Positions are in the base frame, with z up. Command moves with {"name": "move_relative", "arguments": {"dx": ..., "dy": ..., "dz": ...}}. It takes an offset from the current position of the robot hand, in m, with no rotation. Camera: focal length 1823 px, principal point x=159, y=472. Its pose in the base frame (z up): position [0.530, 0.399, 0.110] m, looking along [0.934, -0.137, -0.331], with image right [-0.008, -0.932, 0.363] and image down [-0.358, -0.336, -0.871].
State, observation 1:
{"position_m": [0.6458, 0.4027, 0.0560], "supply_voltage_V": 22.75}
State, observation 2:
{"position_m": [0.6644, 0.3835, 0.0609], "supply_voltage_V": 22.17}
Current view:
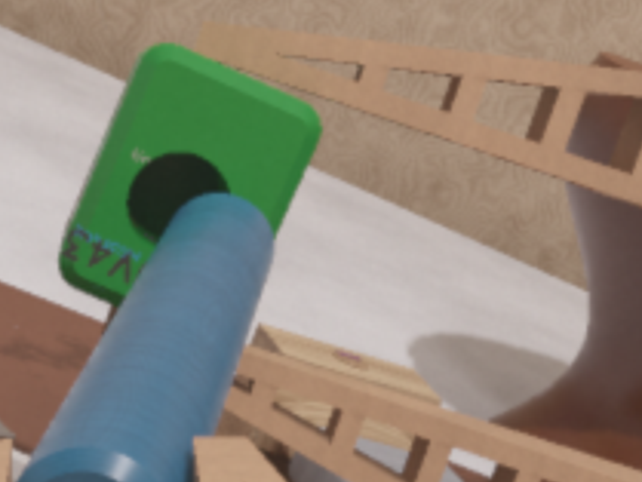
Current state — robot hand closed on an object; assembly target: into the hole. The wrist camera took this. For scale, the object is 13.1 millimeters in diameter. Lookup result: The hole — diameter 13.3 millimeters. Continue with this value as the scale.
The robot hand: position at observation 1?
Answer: [0.6458, 0.4027, 0.0560]
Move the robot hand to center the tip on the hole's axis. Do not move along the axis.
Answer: {"name": "move_relative", "arguments": {"dx": 0.0004, "dy": 0.0054, "dz": 0.0018}}
